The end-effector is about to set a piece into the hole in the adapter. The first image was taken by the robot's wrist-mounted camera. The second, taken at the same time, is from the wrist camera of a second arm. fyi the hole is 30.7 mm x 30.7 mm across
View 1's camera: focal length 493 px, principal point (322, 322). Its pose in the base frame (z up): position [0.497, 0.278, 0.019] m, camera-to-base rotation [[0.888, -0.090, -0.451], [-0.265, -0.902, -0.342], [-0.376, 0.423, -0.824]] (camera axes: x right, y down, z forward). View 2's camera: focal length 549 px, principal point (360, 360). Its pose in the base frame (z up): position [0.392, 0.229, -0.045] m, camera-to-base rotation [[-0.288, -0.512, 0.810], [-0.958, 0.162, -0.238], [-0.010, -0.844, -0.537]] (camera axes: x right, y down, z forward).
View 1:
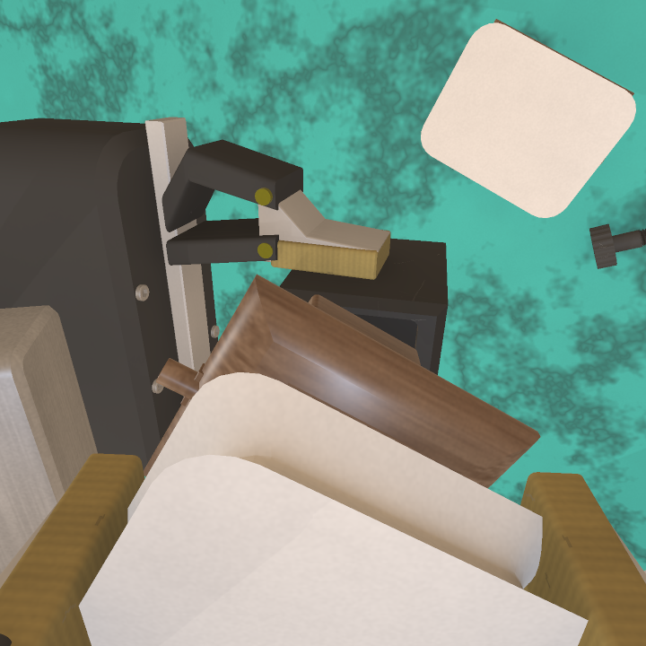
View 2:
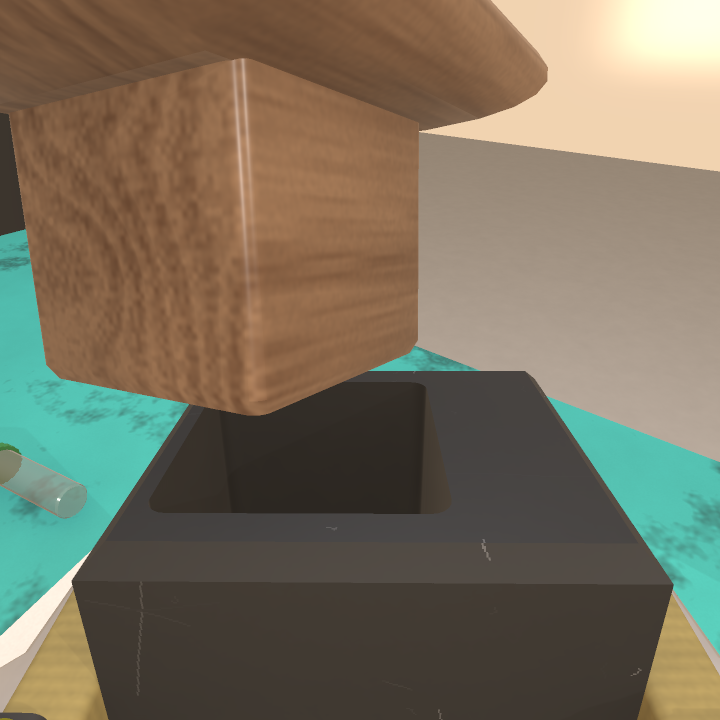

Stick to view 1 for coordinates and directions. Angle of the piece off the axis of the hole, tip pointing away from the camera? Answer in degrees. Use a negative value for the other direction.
2.9
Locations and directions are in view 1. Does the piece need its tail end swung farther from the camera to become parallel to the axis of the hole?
yes
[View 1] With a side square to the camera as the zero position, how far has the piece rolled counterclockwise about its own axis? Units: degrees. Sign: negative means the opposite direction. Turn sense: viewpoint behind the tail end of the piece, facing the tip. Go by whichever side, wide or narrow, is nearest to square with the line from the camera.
-29.9
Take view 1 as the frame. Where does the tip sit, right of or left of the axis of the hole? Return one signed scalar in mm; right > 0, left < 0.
-5
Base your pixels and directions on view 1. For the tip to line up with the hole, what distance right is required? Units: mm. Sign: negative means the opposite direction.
5
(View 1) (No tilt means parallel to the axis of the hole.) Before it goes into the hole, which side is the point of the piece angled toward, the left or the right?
It's angled toward the left.
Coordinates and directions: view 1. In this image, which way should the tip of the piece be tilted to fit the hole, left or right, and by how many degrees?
Right, 9.1 degrees
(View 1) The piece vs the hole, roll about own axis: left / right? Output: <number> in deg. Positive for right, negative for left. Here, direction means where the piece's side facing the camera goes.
29.9
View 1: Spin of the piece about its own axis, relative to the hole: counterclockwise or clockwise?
clockwise
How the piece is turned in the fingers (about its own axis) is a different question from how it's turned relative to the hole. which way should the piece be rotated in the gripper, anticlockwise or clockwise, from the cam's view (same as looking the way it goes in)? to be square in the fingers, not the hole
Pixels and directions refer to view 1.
anticlockwise
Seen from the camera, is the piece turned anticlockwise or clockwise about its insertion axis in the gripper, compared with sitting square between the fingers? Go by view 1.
Clockwise
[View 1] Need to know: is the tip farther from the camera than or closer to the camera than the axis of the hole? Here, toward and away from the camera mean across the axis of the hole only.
closer
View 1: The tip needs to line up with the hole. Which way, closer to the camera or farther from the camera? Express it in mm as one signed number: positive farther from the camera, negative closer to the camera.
6
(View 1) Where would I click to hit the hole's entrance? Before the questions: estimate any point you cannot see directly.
(355, 365)
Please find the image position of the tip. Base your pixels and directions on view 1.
(336, 364)
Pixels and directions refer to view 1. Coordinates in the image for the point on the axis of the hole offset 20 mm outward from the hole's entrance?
(342, 410)
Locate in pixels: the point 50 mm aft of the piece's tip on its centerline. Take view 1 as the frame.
(330, 533)
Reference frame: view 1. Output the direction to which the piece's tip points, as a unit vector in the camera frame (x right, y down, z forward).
[0.04, -0.45, 0.89]
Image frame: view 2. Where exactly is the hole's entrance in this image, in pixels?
(312, 434)
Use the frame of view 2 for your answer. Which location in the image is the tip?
(247, 363)
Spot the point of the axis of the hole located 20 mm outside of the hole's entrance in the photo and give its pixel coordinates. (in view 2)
(304, 274)
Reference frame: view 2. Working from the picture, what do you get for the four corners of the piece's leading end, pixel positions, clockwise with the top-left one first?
(53, 377), (240, 334), (413, 351), (259, 417)
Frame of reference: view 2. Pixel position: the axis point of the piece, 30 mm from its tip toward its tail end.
(227, 65)
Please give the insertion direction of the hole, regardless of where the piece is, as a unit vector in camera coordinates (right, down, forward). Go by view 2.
[0.01, 0.93, 0.38]
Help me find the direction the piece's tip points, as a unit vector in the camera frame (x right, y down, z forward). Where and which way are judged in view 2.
[0.02, 0.98, 0.22]
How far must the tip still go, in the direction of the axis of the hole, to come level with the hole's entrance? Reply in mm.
11 mm
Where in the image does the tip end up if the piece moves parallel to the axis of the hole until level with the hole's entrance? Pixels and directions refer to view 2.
(254, 448)
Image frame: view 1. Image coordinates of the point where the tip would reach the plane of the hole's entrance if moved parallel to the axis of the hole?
(343, 343)
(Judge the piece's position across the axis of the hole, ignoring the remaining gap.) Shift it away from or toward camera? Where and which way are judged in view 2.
Away
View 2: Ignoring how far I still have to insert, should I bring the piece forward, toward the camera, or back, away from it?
I should bring it back.
